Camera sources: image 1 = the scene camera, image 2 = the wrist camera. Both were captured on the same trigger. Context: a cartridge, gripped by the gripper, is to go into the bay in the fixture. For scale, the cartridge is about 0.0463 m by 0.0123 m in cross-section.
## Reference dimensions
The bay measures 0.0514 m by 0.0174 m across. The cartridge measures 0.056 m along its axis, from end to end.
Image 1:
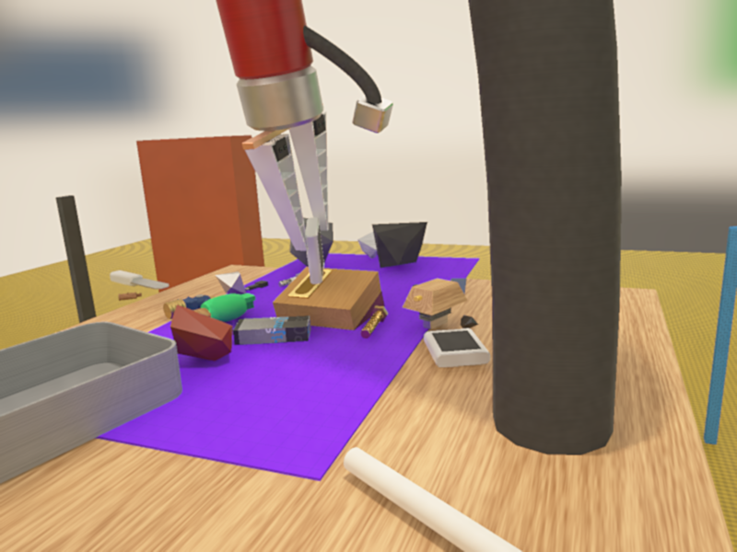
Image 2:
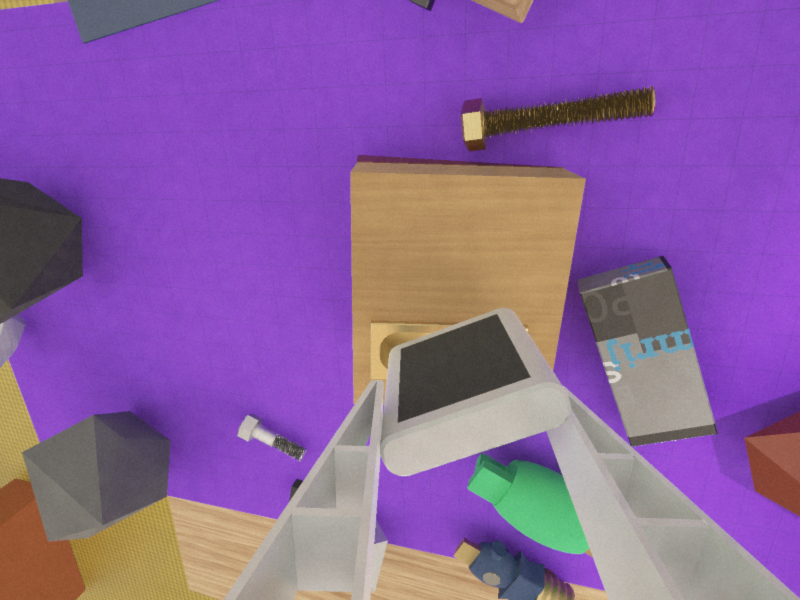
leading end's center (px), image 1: [317, 273]
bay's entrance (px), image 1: [310, 282]
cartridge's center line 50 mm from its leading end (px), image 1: [312, 231]
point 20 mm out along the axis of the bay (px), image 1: [306, 266]
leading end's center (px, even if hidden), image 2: [453, 341]
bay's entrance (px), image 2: [447, 354]
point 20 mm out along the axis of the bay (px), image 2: [452, 383]
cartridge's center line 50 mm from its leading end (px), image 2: [471, 419]
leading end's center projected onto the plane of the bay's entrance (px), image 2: [450, 326]
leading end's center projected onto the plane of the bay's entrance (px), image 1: [319, 282]

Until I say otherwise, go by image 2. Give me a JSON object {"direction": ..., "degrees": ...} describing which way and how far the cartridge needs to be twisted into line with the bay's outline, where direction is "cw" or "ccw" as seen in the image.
{"direction": "cw", "degrees": 23}

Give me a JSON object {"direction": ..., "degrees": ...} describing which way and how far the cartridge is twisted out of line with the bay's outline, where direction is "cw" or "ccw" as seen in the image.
{"direction": "ccw", "degrees": 23}

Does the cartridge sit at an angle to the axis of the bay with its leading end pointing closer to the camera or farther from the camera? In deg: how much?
farther, 6°

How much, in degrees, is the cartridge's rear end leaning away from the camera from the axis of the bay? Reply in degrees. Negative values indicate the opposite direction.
-6

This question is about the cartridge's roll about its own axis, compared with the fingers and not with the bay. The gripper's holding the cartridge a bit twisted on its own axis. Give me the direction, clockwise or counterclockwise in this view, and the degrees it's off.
Counterclockwise, 23°

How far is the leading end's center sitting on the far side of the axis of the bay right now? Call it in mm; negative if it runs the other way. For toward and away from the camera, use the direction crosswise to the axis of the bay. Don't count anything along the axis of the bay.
-11.3

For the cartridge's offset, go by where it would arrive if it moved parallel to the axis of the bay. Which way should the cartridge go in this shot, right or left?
It should go left.

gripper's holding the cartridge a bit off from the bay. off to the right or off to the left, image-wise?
to the right

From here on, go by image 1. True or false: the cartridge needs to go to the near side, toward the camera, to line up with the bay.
False

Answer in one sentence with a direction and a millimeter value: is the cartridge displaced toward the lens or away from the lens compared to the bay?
It is displaced 6.7 mm toward the lens.
